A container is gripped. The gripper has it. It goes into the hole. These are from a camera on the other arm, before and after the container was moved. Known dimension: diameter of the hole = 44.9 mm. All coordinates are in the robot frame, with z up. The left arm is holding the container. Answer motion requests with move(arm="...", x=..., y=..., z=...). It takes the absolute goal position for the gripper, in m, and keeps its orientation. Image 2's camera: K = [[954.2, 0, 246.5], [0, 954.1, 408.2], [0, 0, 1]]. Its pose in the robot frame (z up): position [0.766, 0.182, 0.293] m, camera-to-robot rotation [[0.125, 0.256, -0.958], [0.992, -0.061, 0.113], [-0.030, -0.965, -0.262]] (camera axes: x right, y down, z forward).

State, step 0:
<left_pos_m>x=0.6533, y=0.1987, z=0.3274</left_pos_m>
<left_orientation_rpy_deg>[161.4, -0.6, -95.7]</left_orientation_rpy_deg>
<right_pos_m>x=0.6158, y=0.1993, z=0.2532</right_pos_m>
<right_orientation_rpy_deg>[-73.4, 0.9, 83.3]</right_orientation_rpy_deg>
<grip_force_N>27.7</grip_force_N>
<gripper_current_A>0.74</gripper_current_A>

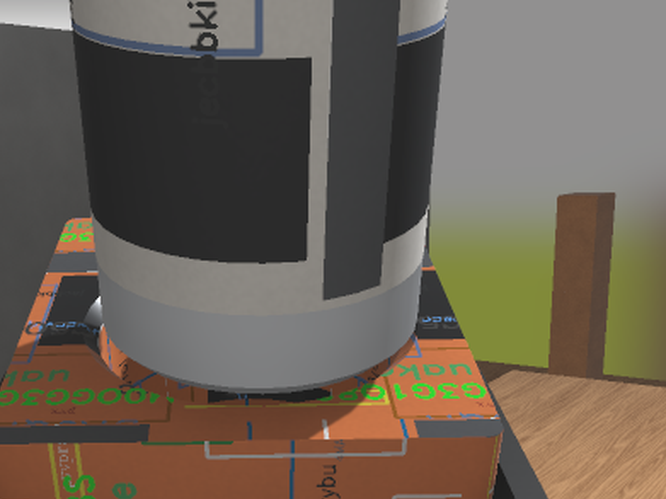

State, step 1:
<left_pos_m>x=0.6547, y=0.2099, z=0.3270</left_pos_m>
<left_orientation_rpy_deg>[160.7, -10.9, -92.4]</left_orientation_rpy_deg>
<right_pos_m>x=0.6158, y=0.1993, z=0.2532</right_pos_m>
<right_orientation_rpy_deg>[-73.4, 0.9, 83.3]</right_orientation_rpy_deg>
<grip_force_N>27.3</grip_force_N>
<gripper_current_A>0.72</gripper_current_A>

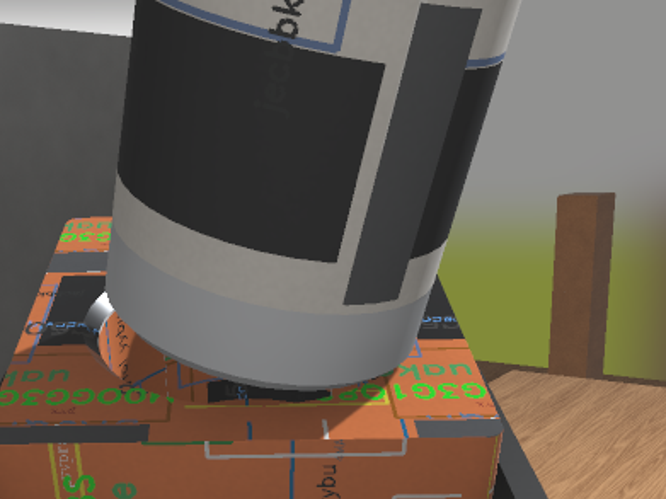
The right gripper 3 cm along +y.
move(arm="right", x=0.6158, y=0.2293, z=0.2532)
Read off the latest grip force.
27.3 N
